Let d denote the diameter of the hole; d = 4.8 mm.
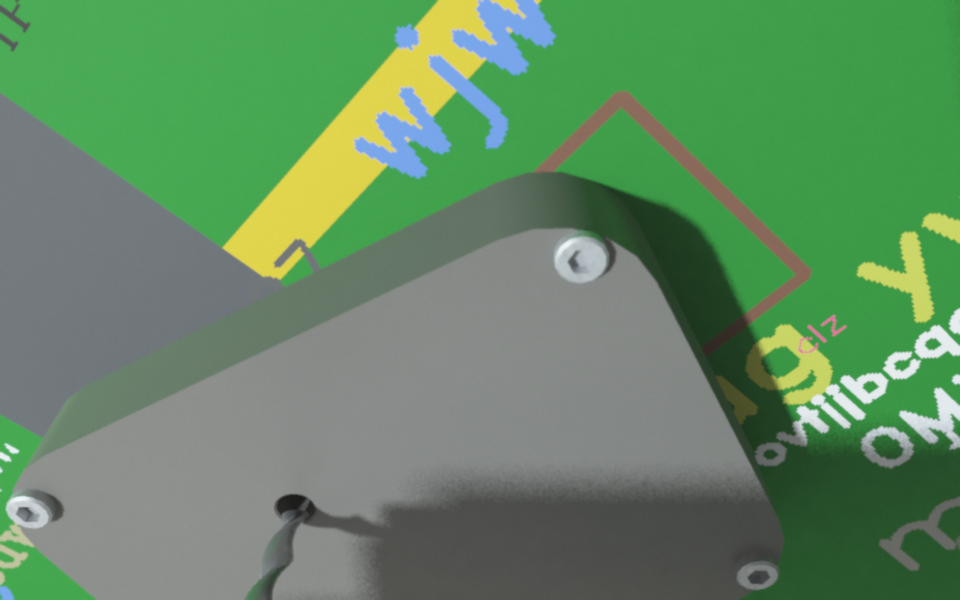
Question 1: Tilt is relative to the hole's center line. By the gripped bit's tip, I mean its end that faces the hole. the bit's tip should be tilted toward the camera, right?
yes
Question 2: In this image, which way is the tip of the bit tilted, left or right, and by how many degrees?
Right, 6 degrees
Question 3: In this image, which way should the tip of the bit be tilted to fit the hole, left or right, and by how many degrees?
Left, 6 degrees
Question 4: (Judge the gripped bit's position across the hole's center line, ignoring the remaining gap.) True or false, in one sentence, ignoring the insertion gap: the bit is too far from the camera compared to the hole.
True, it is too far from the camera.
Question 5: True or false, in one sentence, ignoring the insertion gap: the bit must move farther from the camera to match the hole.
False, it must not move farther from the camera.
